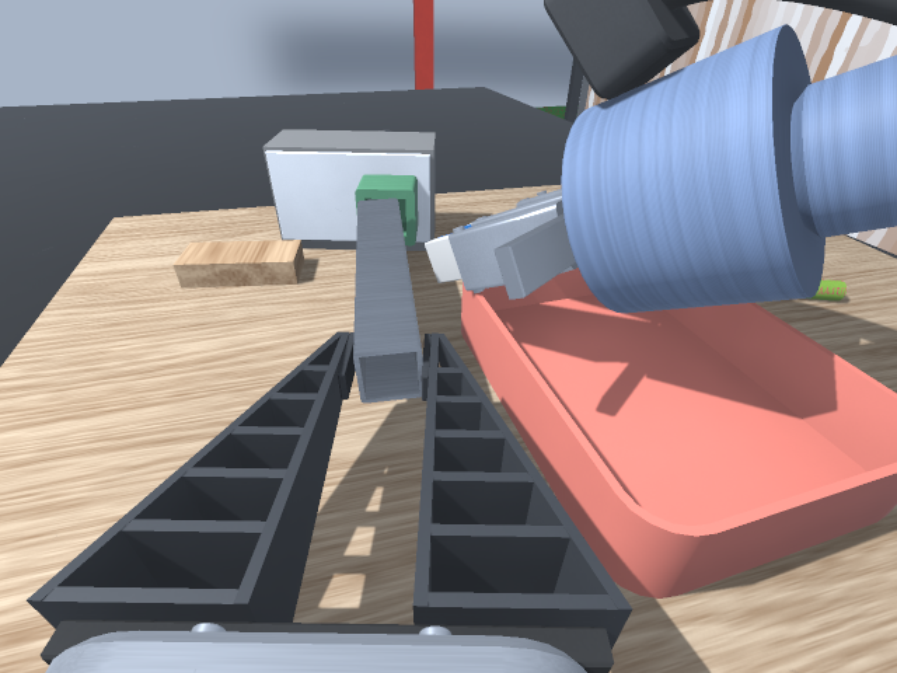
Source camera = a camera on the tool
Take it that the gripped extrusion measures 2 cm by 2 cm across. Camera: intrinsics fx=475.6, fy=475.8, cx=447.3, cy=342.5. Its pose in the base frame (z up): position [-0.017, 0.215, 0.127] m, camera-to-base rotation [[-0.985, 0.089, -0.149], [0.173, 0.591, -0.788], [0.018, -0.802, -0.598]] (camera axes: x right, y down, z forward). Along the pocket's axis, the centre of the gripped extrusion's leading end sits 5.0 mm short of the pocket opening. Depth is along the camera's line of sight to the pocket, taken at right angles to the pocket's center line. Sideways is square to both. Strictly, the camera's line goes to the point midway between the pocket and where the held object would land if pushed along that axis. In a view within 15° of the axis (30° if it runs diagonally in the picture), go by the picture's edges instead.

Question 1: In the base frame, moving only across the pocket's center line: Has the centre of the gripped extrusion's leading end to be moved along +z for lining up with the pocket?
No
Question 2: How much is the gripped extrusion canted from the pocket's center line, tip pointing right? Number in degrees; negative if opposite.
-8
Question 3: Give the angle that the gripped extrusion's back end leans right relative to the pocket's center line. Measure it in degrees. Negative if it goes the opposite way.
8
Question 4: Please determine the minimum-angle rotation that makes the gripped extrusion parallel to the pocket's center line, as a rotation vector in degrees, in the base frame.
[0, 0, -8]
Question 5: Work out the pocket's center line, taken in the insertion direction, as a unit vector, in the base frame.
[-0.18, -0.98, 0.00]
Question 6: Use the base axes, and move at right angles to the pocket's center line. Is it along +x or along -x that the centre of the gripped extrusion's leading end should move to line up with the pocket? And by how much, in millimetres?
3 mm -x
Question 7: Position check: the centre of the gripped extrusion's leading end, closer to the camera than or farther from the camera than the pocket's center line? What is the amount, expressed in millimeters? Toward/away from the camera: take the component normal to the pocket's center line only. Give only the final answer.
1 mm closer
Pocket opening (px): (386, 218)
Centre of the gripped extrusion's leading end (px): (379, 218)
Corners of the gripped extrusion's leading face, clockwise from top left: (357, 200), (398, 198), (401, 235), (362, 238)
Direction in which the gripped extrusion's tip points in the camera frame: [-0.14, -0.59, 0.79]
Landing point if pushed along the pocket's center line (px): (381, 215)
